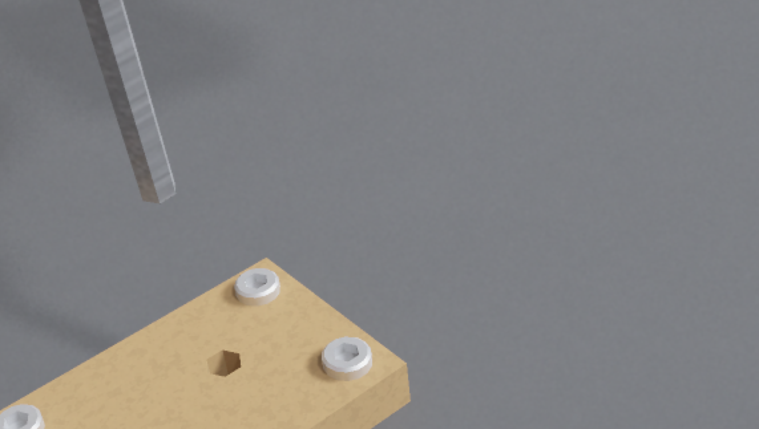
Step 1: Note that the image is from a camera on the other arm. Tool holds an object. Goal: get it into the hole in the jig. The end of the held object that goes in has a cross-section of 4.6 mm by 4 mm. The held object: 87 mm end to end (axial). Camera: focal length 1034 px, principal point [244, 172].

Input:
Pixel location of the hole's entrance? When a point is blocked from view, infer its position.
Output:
[223, 363]

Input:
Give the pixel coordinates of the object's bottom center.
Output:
[159, 192]

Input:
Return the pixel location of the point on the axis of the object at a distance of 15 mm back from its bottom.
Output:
[128, 91]

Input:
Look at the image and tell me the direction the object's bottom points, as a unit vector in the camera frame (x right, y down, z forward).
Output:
[0.17, 0.75, 0.64]

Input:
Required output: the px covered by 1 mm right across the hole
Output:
7.4

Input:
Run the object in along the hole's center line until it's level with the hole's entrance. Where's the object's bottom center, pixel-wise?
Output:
[206, 379]

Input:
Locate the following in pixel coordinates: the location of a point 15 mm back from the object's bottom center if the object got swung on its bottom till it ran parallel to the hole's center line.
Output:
[131, 82]

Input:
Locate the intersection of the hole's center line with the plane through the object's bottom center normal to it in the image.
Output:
[179, 177]

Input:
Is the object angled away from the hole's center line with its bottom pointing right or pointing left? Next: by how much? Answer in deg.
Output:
2 degrees right

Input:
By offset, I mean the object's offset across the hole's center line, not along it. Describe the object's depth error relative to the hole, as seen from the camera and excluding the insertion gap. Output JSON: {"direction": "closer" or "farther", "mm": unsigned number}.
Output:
{"direction": "closer", "mm": 2.2}

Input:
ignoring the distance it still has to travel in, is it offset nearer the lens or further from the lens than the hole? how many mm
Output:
nearer the lens, 2.2 mm

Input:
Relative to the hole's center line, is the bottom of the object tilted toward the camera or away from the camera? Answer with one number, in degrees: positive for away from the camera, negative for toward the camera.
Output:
7

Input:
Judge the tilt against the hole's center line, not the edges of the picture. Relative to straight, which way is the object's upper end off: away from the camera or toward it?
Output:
Its upper end is off toward the camera.
